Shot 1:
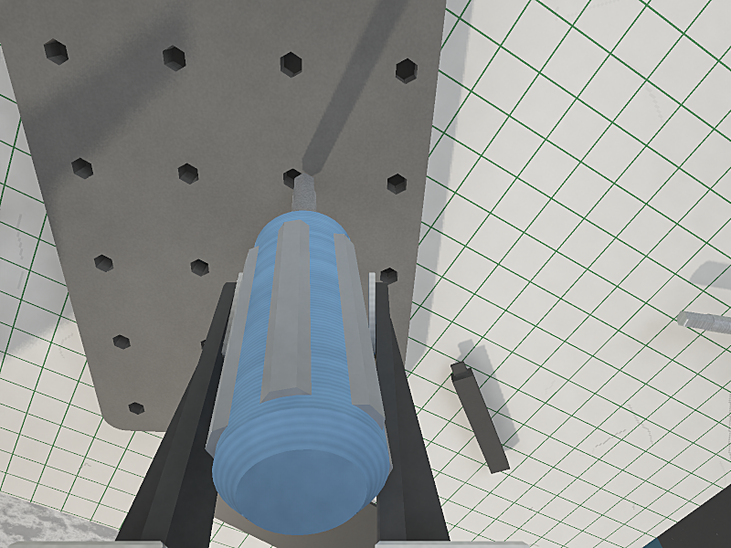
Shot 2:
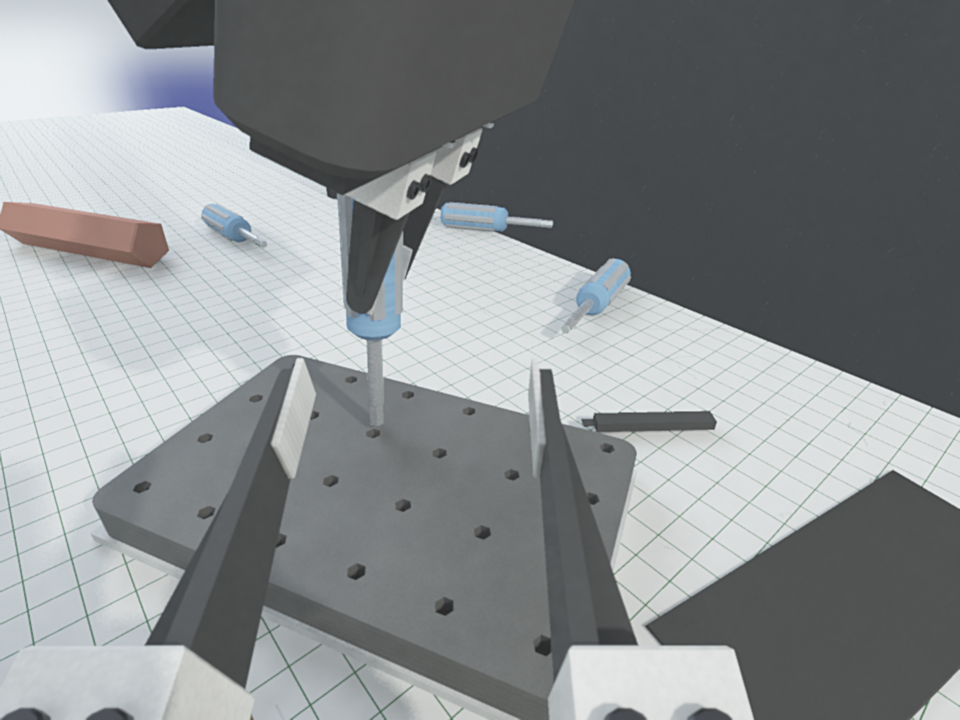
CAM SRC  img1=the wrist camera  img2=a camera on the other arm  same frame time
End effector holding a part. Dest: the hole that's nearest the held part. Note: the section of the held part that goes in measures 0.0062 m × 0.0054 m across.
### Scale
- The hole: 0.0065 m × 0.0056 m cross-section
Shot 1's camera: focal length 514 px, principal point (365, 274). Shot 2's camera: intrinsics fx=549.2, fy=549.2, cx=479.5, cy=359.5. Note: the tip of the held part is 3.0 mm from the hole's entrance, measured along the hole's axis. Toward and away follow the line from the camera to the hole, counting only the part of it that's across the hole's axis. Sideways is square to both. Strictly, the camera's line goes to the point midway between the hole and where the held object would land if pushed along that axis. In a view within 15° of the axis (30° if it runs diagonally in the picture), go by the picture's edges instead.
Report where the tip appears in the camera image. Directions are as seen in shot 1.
(304, 182)
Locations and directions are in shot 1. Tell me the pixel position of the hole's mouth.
(293, 179)
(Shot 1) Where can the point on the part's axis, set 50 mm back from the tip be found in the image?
(303, 268)
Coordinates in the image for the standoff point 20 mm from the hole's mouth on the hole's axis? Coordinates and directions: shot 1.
(283, 204)
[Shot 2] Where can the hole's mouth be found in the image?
(373, 433)
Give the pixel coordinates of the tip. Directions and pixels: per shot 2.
(376, 422)
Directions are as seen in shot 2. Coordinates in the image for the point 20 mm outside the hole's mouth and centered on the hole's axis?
(368, 394)
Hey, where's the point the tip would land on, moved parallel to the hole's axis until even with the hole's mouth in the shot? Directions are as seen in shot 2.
(377, 428)
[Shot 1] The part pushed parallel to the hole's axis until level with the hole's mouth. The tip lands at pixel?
(305, 179)
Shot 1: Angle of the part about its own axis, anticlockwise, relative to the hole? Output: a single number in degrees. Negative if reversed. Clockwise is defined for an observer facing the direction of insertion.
+3.0
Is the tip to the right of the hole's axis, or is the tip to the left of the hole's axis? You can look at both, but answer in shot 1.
Right
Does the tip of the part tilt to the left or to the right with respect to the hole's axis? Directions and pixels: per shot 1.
Left
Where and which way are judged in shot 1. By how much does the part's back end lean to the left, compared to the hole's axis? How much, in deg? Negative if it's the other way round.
-5.6
